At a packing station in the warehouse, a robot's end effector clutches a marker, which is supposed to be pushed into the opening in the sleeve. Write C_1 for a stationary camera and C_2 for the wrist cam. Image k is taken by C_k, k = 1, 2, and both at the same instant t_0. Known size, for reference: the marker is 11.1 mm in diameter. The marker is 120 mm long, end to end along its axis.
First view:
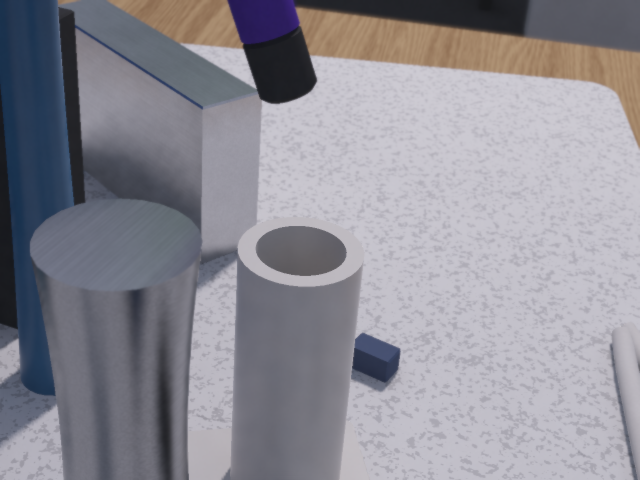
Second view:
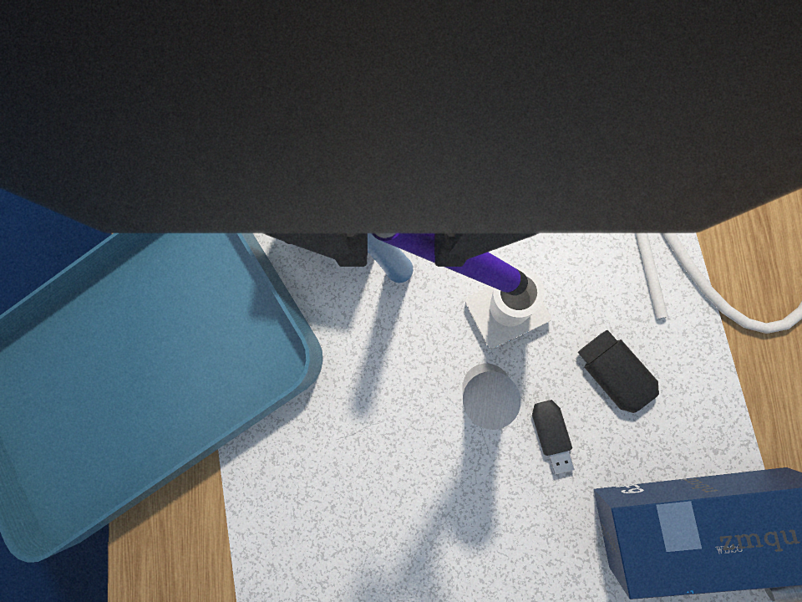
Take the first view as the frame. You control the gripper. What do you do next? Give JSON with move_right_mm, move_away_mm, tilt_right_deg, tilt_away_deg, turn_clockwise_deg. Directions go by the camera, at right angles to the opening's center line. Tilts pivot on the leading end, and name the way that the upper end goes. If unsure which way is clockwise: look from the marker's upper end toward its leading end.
{"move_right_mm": 4.1, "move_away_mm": -0.2, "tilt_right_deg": 20, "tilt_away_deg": -6, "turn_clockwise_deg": 0}
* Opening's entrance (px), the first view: (301, 249)
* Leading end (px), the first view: (290, 93)
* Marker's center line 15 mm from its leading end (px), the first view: (265, 15)
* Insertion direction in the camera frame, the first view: [-0.07, 0.84, 0.53]
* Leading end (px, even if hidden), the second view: (515, 283)
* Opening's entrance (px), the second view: (518, 292)
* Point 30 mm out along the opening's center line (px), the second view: (524, 282)
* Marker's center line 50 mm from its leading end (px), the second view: (473, 261)
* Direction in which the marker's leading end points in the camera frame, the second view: [0.50, 0.12, 0.86]
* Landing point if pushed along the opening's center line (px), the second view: (510, 294)
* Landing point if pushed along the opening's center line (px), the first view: (280, 248)
